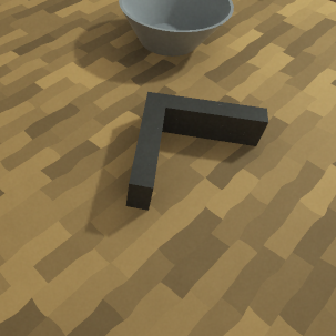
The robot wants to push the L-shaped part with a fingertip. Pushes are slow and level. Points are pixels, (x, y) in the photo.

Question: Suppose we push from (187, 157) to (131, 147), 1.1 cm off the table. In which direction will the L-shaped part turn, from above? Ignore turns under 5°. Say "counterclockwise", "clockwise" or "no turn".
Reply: clockwise
